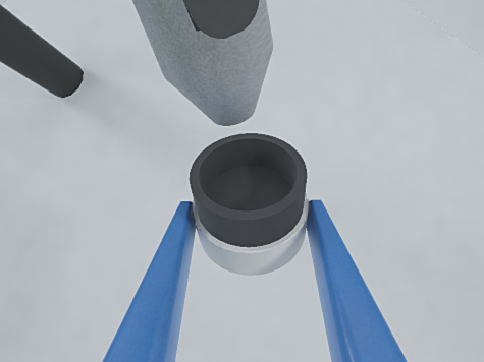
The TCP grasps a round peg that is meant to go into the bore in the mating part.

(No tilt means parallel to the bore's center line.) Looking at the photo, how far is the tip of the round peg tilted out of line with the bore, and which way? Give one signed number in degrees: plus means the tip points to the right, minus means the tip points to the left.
9°
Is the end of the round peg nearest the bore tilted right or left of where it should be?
right
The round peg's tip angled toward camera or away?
toward
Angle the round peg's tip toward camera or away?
away
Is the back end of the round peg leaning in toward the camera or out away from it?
away
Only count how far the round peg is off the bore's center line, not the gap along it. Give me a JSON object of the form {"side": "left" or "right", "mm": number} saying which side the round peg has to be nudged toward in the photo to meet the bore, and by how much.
{"side": "right", "mm": 2.3}
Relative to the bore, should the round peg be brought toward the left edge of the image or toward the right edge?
It should be brought toward the right edge.
